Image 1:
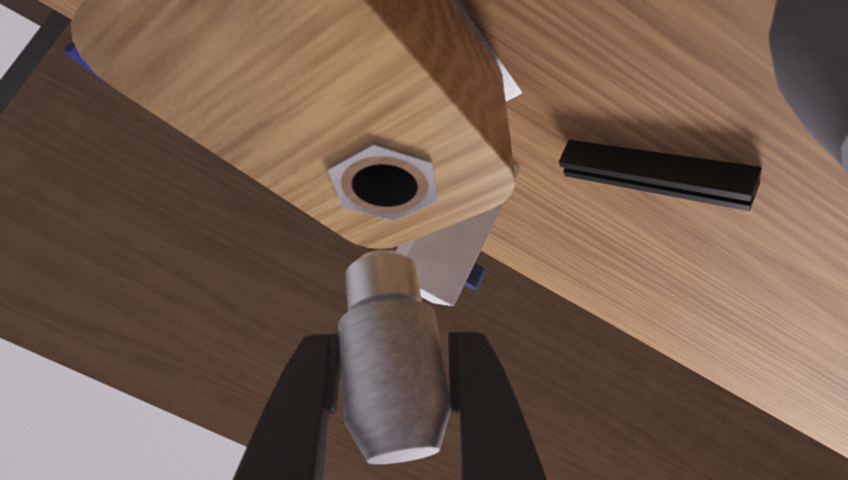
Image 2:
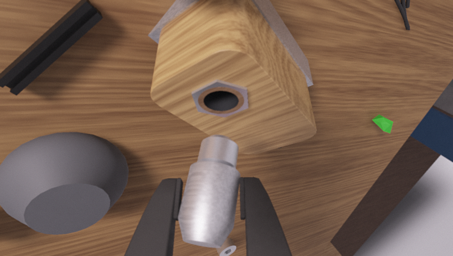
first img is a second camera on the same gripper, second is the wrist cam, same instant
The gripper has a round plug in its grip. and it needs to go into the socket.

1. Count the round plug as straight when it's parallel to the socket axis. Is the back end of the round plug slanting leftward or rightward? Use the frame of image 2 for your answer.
It slants leftward.

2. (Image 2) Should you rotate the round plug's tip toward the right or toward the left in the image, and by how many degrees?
Toward the left, 9°

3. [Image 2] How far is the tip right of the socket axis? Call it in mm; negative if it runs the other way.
0

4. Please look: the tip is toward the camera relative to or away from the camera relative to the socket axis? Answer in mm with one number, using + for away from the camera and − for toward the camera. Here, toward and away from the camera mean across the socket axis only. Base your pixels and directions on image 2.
-1

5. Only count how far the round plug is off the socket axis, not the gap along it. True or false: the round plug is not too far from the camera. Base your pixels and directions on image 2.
True
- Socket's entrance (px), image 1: (384, 186)
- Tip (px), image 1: (380, 262)
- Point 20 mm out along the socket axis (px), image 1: (379, 255)
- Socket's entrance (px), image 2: (221, 101)
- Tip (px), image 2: (221, 141)
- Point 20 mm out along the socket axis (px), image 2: (221, 139)
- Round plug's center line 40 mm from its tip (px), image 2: (202, 242)
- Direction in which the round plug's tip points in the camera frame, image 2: [0.15, -0.85, 0.51]
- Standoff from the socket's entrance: 21 mm
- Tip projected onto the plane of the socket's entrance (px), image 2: (220, 100)
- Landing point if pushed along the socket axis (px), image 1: (385, 189)

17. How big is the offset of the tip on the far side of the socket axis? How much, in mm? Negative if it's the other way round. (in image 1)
1
